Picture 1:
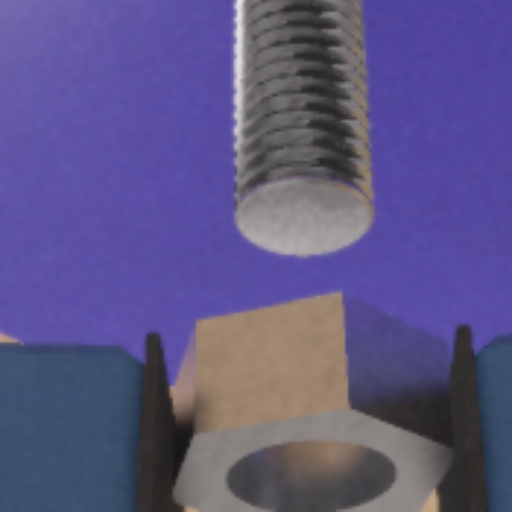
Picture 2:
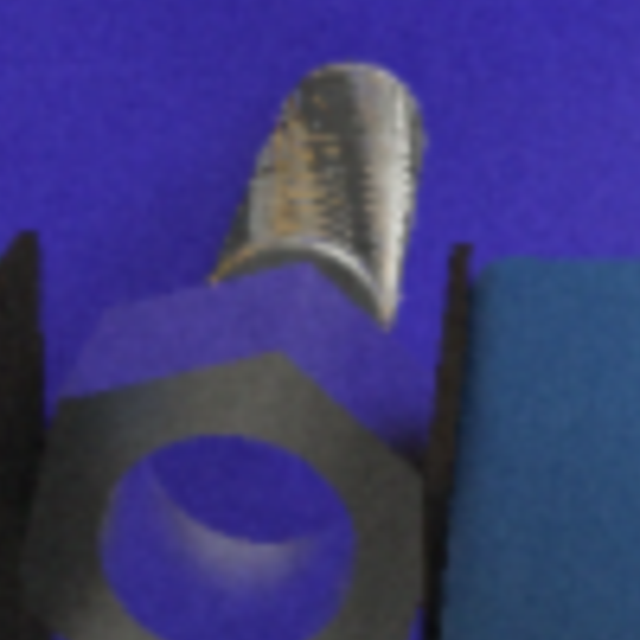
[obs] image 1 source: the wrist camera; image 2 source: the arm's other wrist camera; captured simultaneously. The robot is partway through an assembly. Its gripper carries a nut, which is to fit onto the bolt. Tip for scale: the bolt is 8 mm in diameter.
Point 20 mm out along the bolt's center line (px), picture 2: (211, 605)
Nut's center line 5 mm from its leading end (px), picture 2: (237, 518)
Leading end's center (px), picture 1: (307, 364)
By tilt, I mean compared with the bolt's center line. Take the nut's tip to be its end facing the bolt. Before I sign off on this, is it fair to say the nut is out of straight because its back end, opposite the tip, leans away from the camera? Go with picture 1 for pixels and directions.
No
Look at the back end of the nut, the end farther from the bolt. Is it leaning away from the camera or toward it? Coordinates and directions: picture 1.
Toward it
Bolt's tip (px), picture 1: (304, 220)
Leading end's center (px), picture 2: (261, 441)
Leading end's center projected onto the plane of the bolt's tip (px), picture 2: (293, 332)
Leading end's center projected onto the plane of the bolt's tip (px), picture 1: (304, 219)
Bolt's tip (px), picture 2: (293, 329)
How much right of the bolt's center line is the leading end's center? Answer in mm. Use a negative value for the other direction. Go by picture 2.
0
